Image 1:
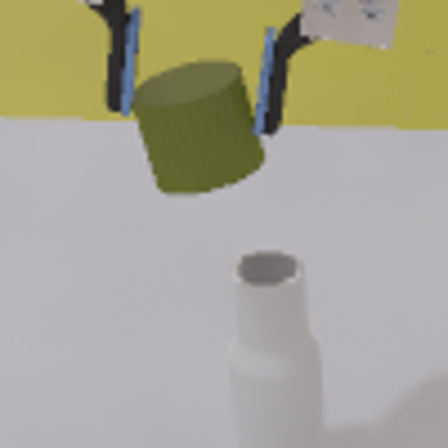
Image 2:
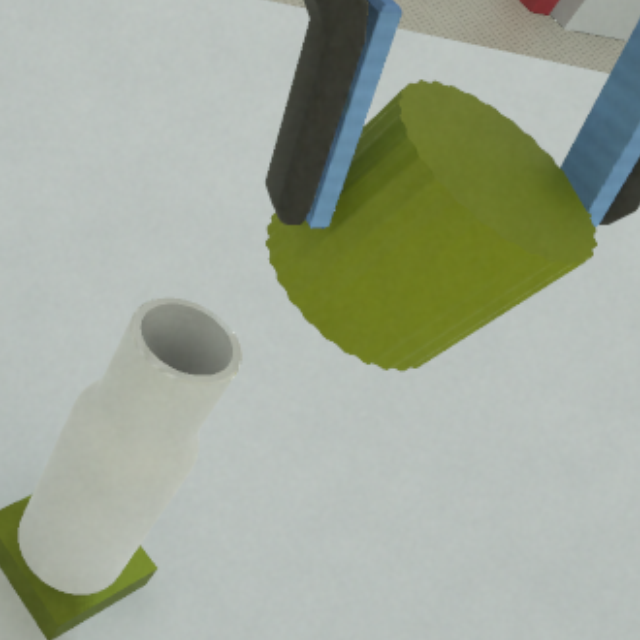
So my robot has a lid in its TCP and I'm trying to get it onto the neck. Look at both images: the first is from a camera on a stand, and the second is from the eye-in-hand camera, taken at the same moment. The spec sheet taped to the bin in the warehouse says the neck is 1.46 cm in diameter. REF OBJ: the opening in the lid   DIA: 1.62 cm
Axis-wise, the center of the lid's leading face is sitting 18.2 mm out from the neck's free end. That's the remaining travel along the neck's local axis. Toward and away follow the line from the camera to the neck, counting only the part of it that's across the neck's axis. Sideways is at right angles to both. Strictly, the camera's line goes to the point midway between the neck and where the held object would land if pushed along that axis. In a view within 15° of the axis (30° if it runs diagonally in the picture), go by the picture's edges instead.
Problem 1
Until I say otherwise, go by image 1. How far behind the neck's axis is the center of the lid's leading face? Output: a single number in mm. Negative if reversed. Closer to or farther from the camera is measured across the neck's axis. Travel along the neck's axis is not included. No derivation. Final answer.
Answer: 7.6

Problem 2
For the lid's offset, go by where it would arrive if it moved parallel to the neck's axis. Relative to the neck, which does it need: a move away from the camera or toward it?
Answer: toward

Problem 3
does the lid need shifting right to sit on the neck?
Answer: yes

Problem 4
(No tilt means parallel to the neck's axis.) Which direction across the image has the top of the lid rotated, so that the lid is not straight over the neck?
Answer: Left

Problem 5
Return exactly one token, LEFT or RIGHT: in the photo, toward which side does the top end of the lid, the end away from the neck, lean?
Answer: LEFT

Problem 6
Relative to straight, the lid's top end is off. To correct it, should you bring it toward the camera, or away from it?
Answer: toward

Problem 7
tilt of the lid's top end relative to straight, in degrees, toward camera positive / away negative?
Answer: -9°
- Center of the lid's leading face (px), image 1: x=211, y=170
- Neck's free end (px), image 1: x=267, y=268
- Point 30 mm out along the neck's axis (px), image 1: x=257, y=132
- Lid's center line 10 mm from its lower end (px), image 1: x=197, y=122
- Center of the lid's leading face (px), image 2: x=351, y=282
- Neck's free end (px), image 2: x=186, y=338
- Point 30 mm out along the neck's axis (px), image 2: x=298, y=141
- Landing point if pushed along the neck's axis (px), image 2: x=275, y=387
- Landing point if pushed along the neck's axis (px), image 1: x=218, y=251

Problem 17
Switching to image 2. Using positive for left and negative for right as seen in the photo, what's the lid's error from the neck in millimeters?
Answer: -11.9 mm
